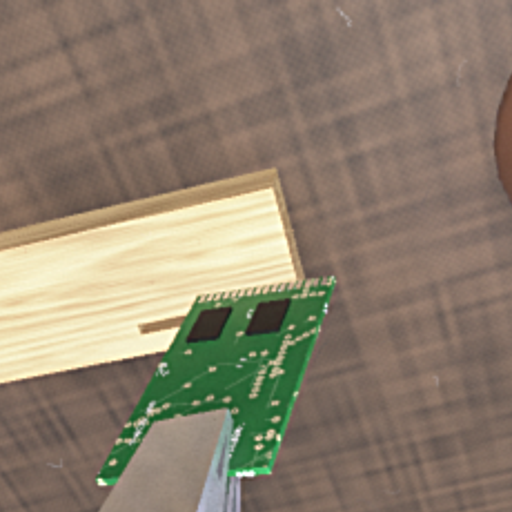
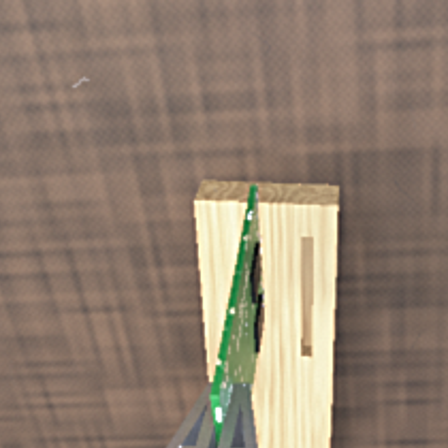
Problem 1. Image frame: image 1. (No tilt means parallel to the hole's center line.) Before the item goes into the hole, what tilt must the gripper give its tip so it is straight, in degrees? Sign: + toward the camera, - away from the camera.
-4°

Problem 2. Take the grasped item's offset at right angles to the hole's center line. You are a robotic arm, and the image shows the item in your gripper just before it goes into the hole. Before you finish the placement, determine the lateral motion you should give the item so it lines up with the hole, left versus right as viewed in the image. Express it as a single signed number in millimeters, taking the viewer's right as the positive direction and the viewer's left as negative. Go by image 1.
-13.3 mm

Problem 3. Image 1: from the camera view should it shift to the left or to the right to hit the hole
to the left

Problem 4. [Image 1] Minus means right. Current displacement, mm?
-13.3 mm

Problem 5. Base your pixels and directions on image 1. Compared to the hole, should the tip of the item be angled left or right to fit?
Left.

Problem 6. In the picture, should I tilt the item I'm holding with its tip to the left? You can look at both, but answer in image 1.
Yes

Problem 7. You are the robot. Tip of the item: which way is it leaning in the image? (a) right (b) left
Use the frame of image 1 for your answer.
a

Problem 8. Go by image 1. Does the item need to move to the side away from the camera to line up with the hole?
Yes

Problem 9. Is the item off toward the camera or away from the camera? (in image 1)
toward the camera

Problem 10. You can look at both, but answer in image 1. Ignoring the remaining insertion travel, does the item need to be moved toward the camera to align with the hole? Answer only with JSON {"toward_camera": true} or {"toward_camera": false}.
{"toward_camera": false}
